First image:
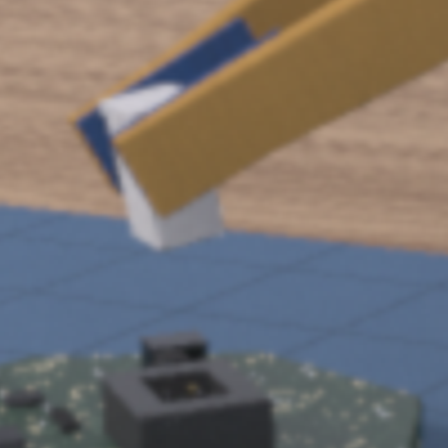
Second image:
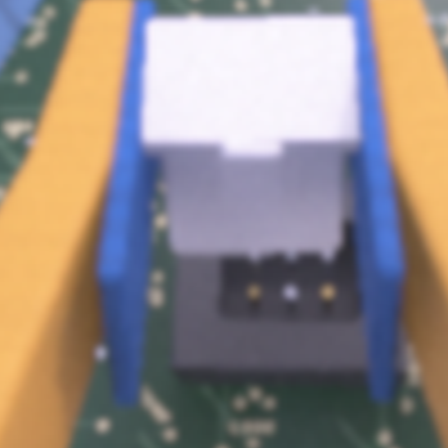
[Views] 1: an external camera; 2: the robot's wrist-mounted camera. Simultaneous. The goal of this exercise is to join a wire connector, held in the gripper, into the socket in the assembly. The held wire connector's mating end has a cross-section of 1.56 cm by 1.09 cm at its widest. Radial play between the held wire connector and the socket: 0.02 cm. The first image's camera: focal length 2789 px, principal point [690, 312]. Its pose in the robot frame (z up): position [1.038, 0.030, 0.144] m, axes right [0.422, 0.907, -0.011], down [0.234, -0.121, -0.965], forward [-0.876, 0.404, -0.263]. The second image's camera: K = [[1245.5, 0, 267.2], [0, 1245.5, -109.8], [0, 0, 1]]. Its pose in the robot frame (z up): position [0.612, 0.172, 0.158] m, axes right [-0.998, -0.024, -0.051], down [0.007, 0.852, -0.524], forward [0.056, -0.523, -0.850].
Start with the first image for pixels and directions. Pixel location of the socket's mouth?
[185, 385]
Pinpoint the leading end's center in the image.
[179, 234]
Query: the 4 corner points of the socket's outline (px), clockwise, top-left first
[137, 377], [206, 368], [233, 394], [163, 403]
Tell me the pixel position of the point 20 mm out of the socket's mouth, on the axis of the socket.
[177, 263]
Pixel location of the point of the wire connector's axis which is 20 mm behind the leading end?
[152, 110]
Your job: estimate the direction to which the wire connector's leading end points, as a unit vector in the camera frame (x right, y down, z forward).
[0.16, 0.94, 0.29]
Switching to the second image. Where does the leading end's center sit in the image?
[255, 199]
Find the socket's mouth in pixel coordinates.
[290, 269]
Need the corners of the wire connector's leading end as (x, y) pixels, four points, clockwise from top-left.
[175, 149], [334, 146], [340, 252], [171, 255]
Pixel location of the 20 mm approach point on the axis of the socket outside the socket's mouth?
[283, 215]
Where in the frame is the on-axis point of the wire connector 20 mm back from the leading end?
[251, 89]
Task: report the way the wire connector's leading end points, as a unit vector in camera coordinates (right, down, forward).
[0.01, 0.64, 0.77]
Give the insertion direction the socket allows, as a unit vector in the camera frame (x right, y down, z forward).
[0.05, 0.52, 0.85]
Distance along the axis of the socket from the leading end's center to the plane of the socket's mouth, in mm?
25 mm
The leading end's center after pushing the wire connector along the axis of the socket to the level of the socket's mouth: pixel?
[268, 269]
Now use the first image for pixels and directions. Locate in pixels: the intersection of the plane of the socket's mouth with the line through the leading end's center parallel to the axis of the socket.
[189, 389]
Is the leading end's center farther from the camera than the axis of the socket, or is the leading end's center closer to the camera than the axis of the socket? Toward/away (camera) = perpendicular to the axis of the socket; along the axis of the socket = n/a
closer
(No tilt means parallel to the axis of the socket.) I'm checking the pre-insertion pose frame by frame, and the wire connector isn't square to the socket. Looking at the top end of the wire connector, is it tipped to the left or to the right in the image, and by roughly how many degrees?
To the left, about 9°
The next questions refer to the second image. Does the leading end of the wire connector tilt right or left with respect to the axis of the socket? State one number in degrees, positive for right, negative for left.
-2
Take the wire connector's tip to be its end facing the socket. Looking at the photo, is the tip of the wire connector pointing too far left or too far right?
It's pointing too far left.
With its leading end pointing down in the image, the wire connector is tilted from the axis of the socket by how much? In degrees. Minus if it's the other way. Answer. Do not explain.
8
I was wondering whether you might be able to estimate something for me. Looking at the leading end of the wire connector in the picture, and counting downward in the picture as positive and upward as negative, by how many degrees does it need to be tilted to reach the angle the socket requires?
-8°
